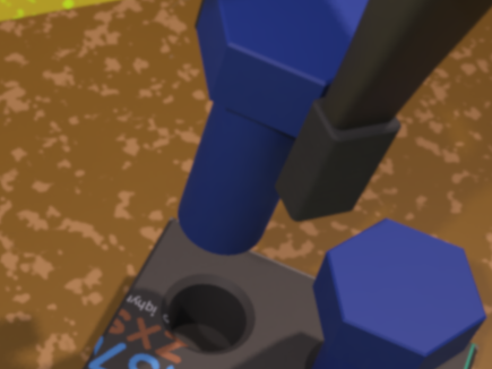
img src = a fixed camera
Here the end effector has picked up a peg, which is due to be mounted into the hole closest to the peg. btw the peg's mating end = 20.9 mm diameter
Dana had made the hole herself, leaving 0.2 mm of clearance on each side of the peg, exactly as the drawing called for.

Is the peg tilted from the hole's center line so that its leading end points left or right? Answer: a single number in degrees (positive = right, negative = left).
-5
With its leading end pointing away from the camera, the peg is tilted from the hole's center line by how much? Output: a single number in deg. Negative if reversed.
+1
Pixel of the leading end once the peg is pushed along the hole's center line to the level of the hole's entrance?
(199, 304)
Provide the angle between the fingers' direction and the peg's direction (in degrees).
0°
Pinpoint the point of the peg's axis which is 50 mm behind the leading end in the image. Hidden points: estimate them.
(277, 77)
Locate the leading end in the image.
(219, 221)
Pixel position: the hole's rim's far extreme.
(215, 281)
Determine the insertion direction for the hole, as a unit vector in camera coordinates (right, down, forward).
[-0.02, 0.59, 0.81]
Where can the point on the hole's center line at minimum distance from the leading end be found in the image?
(229, 230)
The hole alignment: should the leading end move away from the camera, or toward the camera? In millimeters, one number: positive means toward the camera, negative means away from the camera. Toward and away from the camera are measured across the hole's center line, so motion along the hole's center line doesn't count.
+2.0
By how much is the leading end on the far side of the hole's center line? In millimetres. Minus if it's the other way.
+2.0
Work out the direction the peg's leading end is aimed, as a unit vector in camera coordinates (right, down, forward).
[-0.10, 0.56, 0.82]
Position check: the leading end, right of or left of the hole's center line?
left
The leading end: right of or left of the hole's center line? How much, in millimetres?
left, 2.6 mm
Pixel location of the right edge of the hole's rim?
(247, 323)
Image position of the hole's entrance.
(207, 313)
